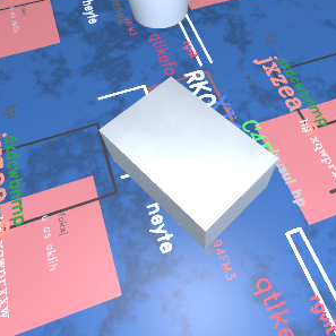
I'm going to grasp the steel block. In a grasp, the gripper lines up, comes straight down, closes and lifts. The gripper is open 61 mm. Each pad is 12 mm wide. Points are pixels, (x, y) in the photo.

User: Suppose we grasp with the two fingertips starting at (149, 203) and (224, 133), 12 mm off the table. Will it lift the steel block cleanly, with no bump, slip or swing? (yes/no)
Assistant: yes
